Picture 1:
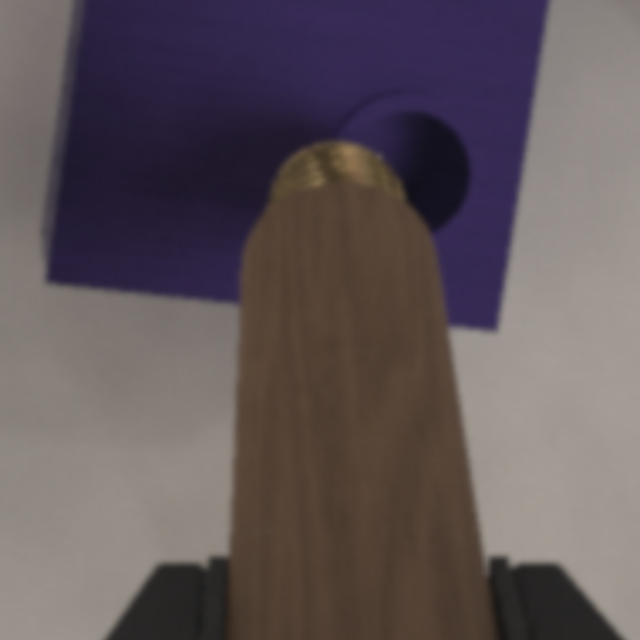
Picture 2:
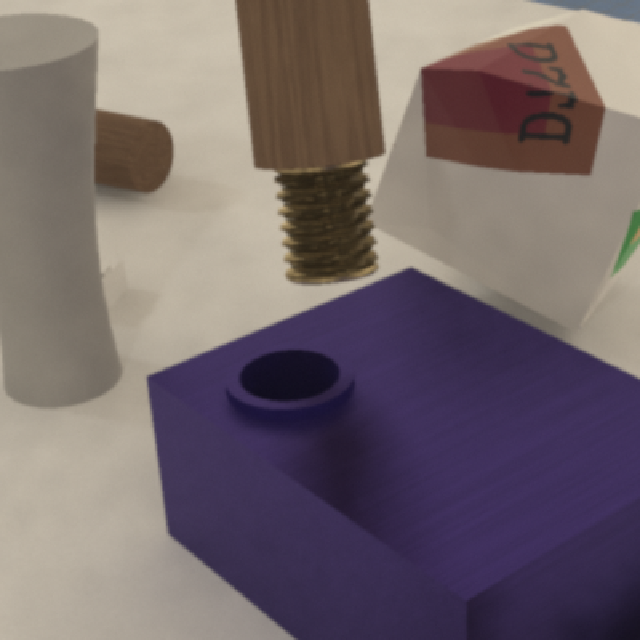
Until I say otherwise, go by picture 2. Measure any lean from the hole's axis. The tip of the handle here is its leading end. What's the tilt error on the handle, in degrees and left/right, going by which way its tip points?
3° right
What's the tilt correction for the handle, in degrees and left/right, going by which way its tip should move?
3° left
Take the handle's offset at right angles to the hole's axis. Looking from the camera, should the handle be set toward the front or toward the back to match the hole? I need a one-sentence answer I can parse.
It should be set toward the front.
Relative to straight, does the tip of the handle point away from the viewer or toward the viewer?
toward
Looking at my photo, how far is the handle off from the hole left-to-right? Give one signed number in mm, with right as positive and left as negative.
+8 mm
